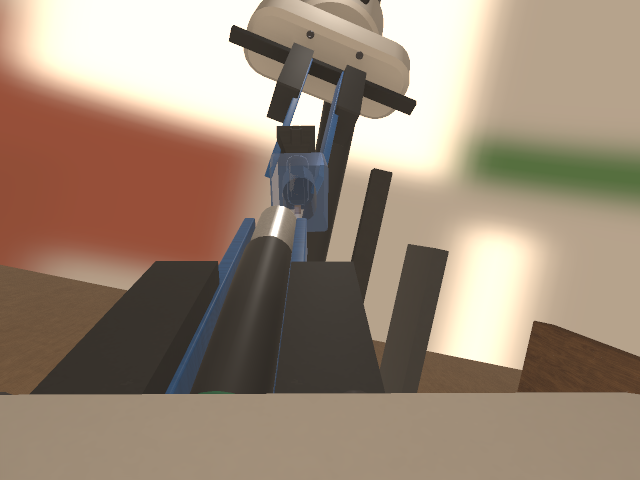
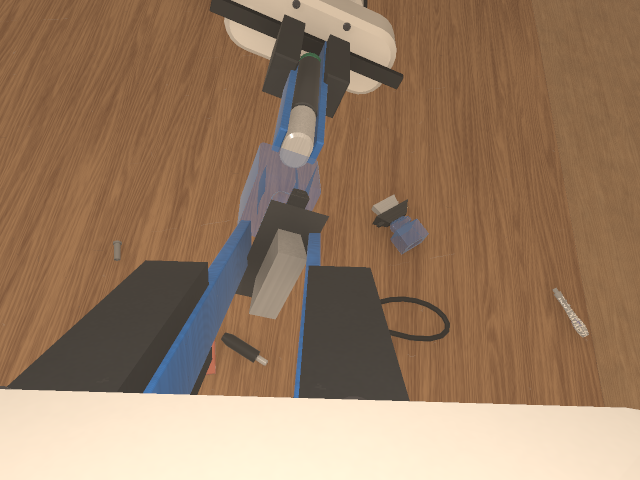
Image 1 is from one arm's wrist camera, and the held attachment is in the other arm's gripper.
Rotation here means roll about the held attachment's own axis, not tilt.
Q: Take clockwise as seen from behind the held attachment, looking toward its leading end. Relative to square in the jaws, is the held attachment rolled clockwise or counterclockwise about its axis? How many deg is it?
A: Clockwise, 21°
